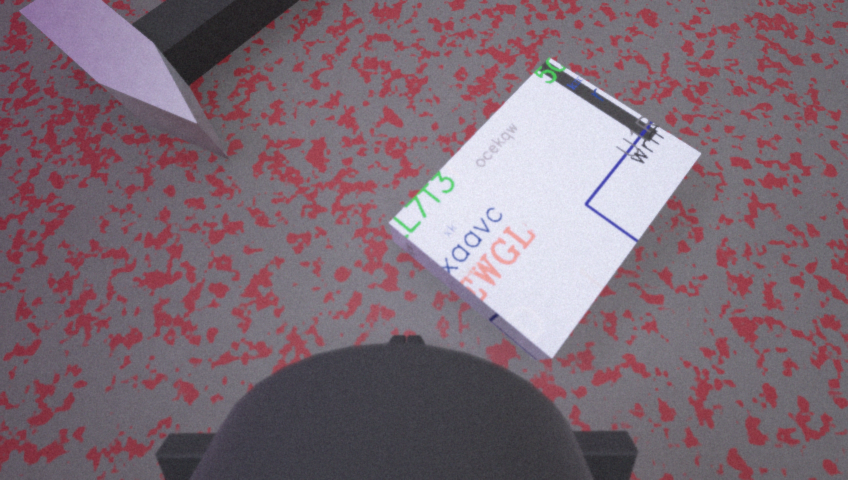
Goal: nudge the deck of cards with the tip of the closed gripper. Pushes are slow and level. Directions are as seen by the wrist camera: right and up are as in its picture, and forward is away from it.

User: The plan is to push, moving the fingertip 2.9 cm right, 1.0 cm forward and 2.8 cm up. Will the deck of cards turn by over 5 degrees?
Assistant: No
